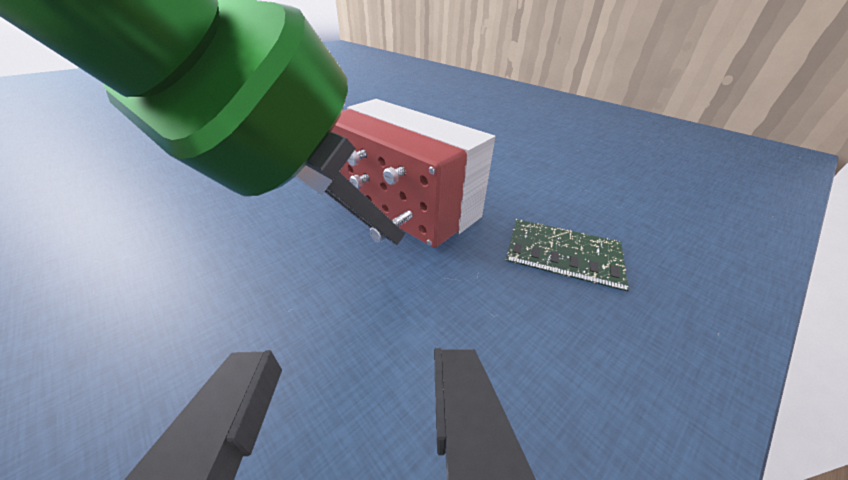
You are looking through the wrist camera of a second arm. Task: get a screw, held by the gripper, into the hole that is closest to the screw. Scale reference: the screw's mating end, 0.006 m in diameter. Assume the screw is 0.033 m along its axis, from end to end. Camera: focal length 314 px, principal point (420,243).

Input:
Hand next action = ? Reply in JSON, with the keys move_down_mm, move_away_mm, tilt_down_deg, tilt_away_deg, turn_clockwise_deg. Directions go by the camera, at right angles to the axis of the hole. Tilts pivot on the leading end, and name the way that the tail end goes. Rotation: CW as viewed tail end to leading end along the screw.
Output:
{"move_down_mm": 0.2, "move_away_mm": 0.2, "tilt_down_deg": 0, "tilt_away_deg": 0, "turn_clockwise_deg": 0}
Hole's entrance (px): (423,206)
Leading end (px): (409,214)
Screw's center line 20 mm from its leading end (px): (389,226)
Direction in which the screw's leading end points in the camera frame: [0.67, -0.48, 0.57]
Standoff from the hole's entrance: 14.0 mm
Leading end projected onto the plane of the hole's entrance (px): (422,206)
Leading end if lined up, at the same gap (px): (409,214)
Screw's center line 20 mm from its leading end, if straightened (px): (389,226)
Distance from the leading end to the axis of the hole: 0.3 mm
